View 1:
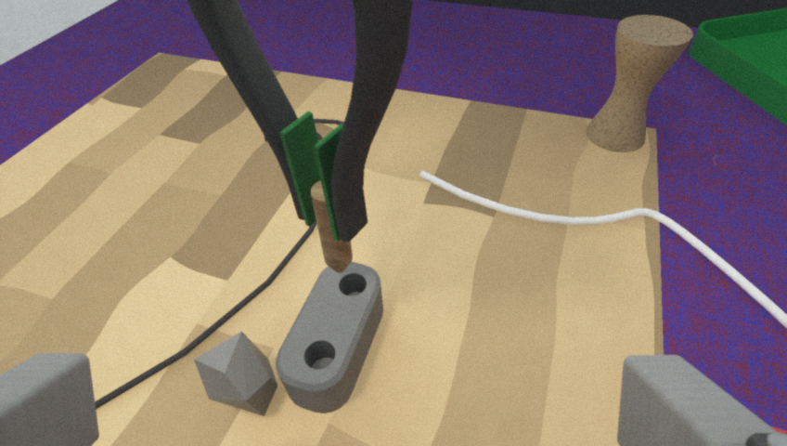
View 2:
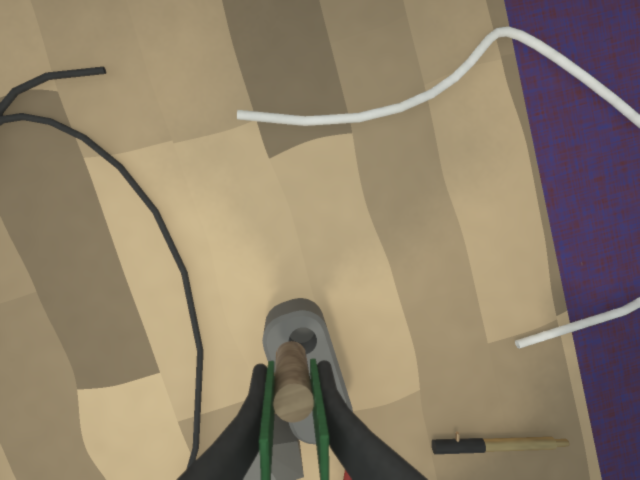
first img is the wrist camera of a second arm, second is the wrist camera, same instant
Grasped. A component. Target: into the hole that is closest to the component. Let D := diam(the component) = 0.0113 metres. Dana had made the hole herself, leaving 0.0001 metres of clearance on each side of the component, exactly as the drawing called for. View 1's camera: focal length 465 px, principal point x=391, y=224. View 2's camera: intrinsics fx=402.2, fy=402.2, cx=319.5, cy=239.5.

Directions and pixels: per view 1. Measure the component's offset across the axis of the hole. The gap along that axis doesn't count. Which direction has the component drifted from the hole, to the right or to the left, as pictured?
It has drifted to the left.
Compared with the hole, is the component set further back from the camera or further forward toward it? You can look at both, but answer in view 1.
Further back
